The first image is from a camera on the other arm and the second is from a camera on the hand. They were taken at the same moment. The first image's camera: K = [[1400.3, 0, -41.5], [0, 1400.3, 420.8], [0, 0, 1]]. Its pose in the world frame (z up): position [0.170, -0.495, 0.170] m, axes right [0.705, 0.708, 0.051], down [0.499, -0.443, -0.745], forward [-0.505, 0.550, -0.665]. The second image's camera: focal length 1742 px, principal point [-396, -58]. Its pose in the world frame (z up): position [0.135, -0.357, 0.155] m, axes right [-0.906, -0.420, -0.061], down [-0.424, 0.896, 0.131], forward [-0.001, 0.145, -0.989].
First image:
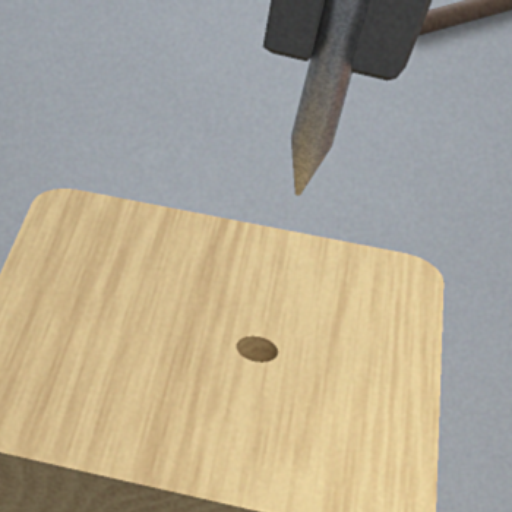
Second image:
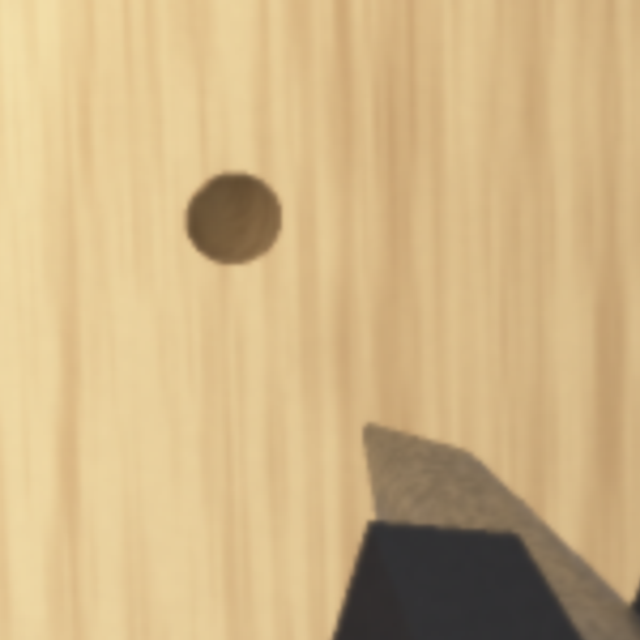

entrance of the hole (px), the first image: [257, 349]
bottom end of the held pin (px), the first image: [297, 193]
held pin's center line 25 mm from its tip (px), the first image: [340, 31]
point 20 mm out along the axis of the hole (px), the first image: [284, 239]
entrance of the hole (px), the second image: [233, 218]
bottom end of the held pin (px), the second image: [370, 430]
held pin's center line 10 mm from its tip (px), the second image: [447, 514]
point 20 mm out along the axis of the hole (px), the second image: [340, 322]
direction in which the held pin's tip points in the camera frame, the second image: [0.07, -0.12, 0.99]
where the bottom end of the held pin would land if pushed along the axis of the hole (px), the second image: [229, 276]
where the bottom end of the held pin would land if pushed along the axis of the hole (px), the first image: [263, 334]

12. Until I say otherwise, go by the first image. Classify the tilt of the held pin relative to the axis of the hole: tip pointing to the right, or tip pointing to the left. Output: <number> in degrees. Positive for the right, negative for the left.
-1

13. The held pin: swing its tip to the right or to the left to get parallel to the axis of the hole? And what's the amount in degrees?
right, 1 degree

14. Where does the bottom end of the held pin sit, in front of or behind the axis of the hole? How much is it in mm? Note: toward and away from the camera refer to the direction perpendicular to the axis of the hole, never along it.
behind, 4.0 mm

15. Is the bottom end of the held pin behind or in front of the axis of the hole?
behind

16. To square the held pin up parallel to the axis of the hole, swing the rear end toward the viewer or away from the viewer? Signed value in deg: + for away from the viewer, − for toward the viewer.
1
